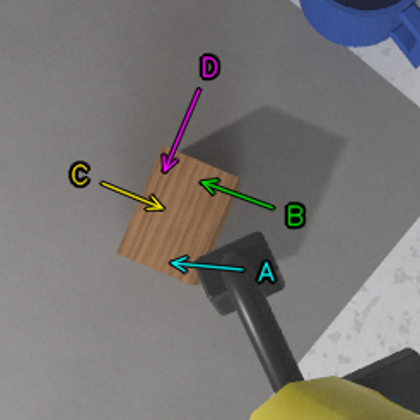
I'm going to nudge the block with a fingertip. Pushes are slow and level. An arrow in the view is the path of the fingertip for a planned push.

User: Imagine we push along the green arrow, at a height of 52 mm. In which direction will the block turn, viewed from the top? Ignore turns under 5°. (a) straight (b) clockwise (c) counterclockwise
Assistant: c
